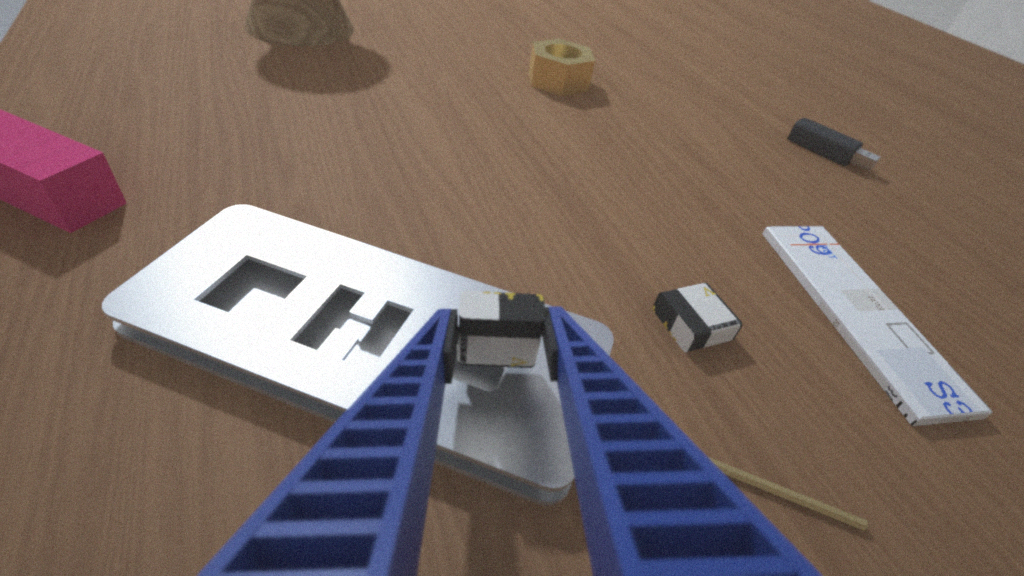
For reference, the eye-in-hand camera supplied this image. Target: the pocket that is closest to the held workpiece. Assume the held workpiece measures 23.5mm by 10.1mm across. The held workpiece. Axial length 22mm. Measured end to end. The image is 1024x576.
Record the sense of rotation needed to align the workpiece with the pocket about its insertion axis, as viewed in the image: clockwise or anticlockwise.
clockwise

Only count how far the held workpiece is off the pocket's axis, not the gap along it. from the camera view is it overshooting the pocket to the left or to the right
to the right

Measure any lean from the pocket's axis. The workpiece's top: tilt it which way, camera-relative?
Away from the camera.
